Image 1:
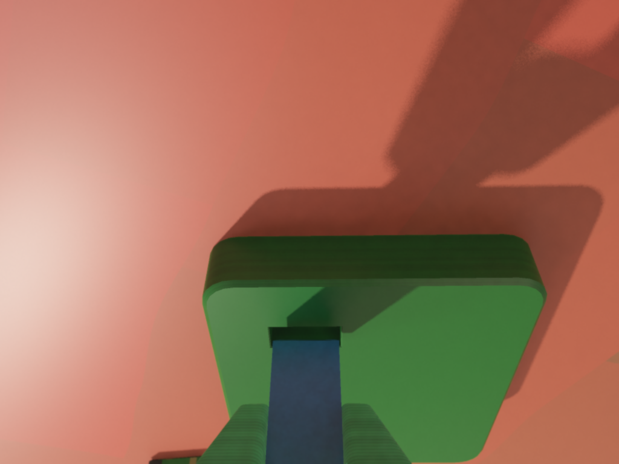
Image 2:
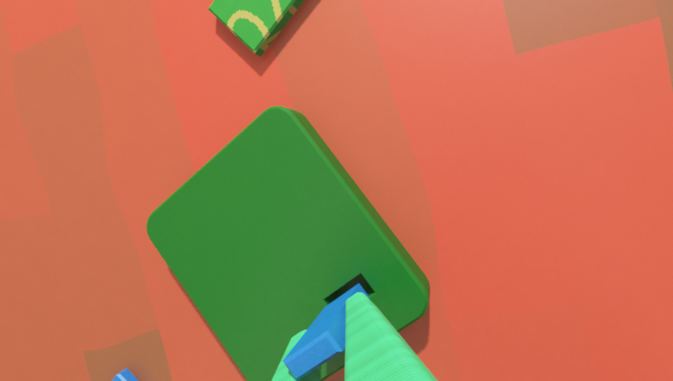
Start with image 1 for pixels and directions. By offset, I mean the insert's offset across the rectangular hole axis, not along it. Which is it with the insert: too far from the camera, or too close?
Too close to the camera, 0.6 mm.
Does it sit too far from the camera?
No.
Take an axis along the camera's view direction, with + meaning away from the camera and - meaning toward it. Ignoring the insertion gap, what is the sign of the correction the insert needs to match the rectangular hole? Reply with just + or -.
+
